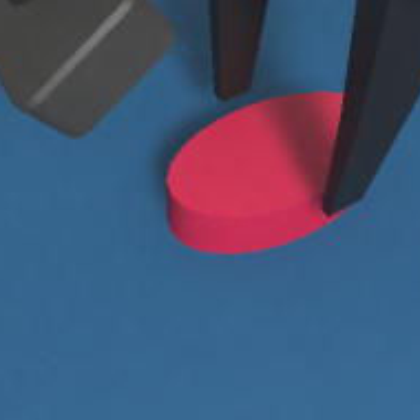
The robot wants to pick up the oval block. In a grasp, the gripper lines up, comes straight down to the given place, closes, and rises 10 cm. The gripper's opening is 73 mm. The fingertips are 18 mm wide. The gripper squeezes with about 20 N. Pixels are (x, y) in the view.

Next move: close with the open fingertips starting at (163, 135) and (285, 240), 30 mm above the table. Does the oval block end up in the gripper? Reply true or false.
false
